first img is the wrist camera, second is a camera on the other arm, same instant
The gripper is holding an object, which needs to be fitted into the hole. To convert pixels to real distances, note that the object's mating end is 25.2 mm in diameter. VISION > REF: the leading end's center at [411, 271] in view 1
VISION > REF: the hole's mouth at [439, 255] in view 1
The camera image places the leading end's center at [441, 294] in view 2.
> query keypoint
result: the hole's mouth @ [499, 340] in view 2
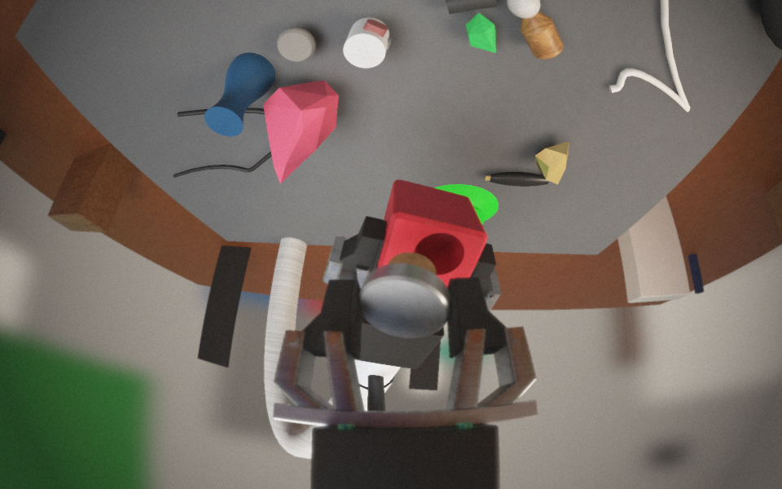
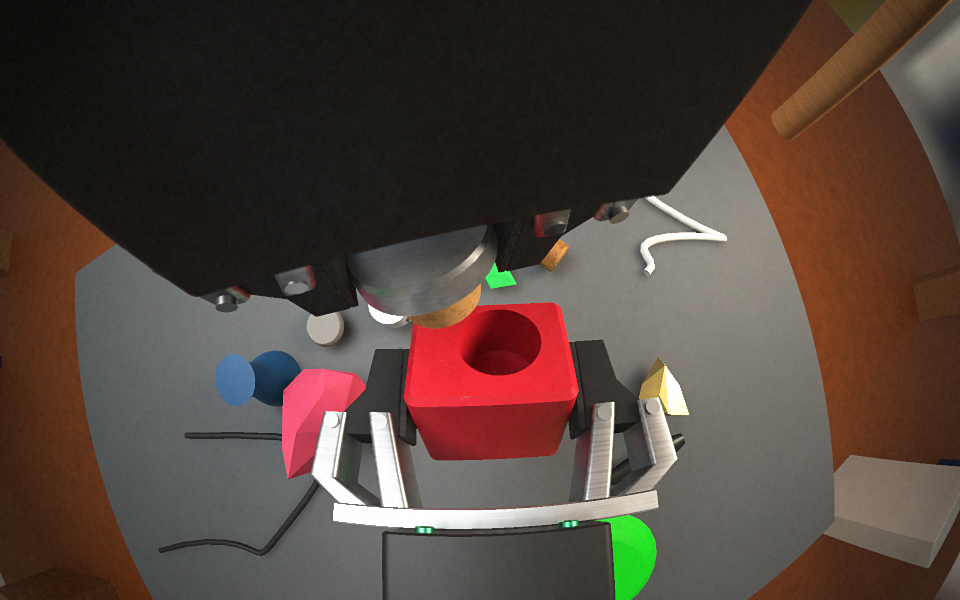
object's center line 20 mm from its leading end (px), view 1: [403, 306]
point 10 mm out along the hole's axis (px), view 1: [441, 267]
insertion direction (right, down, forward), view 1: [0.02, -0.53, 0.85]
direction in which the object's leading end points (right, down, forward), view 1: [0.19, -0.58, 0.79]
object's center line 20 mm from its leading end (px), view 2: [418, 241]
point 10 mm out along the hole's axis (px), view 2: [499, 318]
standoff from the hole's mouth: 19.3 mm
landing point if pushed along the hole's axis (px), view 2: [449, 340]
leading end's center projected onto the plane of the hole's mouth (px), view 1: [410, 247]
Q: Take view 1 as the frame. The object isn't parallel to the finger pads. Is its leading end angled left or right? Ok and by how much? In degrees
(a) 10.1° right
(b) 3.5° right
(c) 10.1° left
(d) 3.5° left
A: a
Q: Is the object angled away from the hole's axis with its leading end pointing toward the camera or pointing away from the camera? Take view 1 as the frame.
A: toward
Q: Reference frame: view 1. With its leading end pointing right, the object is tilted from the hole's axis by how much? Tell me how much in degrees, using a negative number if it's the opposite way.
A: 10.6
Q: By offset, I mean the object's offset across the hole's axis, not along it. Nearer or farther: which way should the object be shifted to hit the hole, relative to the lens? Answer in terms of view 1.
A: Farther
